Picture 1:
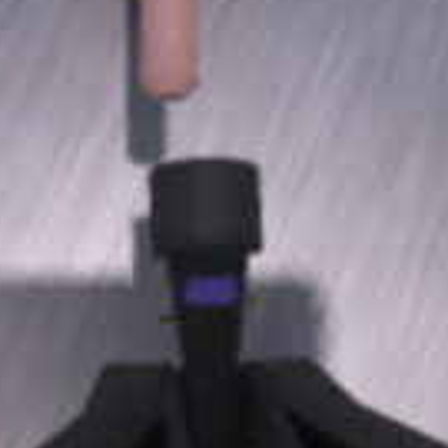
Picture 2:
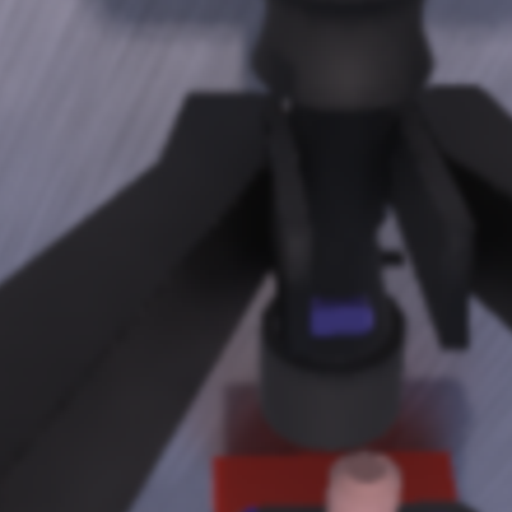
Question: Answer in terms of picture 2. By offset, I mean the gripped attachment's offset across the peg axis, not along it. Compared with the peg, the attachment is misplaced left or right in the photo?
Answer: Left

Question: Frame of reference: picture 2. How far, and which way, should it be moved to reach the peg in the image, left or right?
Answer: 4.3 mm right

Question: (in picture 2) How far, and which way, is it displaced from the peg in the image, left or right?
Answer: 4.3 mm left
